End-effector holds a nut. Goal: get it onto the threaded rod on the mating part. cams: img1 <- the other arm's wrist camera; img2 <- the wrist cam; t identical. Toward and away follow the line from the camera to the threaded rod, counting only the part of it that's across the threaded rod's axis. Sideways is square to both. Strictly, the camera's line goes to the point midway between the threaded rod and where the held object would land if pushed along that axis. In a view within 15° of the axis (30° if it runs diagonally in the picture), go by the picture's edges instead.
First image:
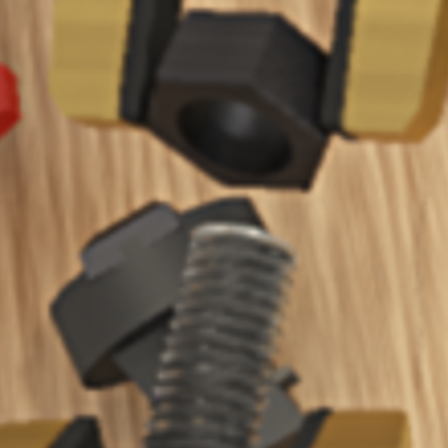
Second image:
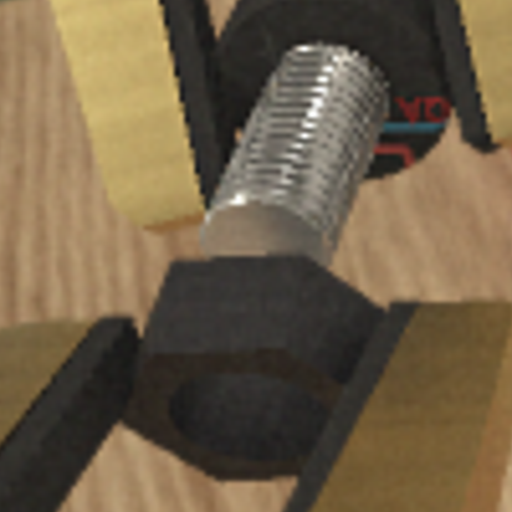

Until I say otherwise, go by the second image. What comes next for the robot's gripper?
Swing the nut's tail end 8 deg left and 14 deg to the near side, pivoting on its leading end. Shift the nut 1.9 mm left and 1.7 mm to the far side. Then slide it straight on.
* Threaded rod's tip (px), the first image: [246, 243]
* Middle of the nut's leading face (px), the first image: [235, 138]
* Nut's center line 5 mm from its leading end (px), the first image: [256, 87]
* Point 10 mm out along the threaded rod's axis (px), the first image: [275, 118]
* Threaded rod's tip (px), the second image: [264, 249]
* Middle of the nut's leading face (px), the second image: [271, 320]
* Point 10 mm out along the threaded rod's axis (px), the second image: [221, 352]
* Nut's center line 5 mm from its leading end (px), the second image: [256, 391]
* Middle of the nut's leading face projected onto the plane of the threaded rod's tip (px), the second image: [304, 239]
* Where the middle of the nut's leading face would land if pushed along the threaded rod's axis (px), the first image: [211, 238]
